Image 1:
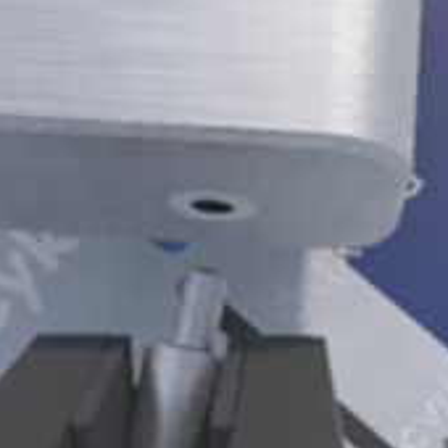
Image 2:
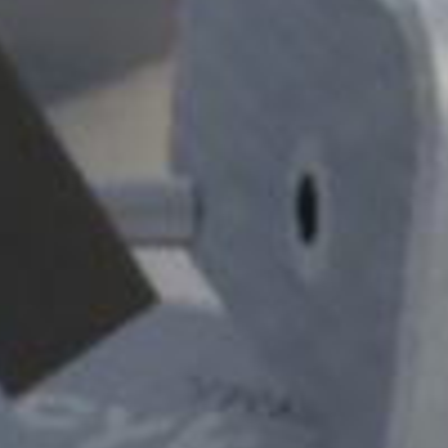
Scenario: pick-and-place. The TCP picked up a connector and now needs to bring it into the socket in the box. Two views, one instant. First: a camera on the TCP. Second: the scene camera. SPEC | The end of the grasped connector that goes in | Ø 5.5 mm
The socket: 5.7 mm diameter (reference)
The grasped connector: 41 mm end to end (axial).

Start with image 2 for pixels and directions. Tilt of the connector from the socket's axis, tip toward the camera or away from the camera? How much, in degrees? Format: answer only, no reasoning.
Toward, 6 deg

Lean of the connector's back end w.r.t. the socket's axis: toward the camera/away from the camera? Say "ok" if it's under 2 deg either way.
Away

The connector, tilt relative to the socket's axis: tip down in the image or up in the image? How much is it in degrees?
Down, 2 deg

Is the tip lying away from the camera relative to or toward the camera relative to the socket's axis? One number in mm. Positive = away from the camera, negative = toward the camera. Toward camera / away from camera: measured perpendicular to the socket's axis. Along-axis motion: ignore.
0.0
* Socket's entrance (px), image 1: (212, 206)
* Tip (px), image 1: (207, 272)
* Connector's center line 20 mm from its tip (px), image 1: (174, 427)
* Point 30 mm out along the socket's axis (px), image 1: (192, 441)
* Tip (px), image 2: (198, 212)
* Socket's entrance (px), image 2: (307, 209)
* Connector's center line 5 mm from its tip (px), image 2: (134, 212)
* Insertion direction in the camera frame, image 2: [0.98, -0.04, 0.18]
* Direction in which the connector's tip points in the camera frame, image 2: [1.00, 0.00, 0.07]
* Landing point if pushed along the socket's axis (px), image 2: (307, 208)
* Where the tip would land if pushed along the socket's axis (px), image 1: (212, 206)
